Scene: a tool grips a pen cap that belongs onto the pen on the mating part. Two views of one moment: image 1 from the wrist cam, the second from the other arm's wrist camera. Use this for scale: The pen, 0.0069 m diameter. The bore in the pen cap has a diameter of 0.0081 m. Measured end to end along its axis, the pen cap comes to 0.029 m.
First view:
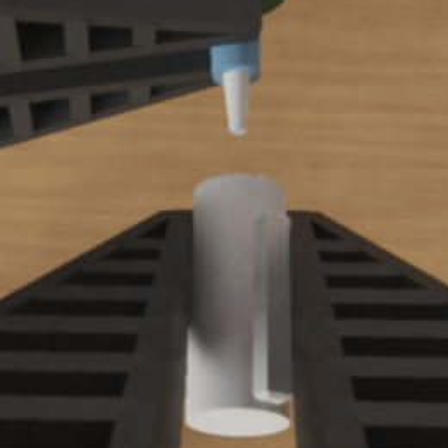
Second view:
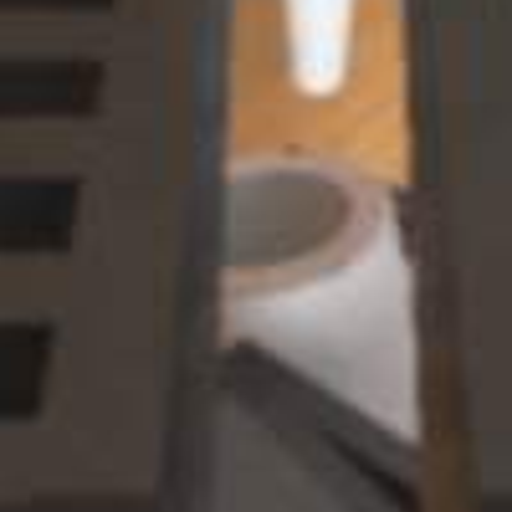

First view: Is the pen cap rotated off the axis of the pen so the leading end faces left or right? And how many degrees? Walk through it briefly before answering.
Leading end at (239, 193)
20 mm back along its center line: (238, 347)
If it were straight, that would be at (244, 353)
The difference has a component of 5.7 px left
At about 8.58 px/mm, that's 5.7 / 8.58 = 0.7 mm
Its back end leans asin(0.7 / 20) = 2° that way, so its leading end points right
Final answer: 2° right
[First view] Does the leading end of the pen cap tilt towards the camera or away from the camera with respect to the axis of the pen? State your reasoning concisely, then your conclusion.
If it were straight, the pen cap would be seen about 71° from end-on
It's seen about 62° from end-on
Its back end leans 71 - 62 = 9° towards the camera, so its leading end points away from the camera
Final answer: Away
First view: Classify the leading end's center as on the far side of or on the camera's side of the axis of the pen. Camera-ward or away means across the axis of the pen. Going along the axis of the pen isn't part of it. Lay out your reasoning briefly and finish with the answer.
The first view: leading end at (239, 193), pen at (238, 131)
The second view: leading end at (263, 218), pen at (317, 78)
Let g be the gap along the axis, d the offset away from the first view's camera, and s the offset to the right in the first view
s ≈ 0.0 mm
In the first view it looks 7.7 mm out along the axis: 0.92 g + 0.39 d = 7.7
In the second view it looks -2.4 mm across the axis (right is positive): -0.99 d + 0.14 s = -2.4
Solving: g = 7.3 mm, d = 2.4 mm
Final answer: Far side
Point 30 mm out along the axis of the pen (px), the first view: (244, 372)
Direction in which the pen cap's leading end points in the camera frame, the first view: [0.03, -0.87, 0.48]
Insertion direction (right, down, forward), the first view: [-0.01, -0.94, 0.35]
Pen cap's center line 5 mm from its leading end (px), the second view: (279, 314)
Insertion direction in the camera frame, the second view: [0.00, -0.93, -0.37]
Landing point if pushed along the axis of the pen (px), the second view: (261, 74)
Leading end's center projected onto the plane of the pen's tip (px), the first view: (238, 139)
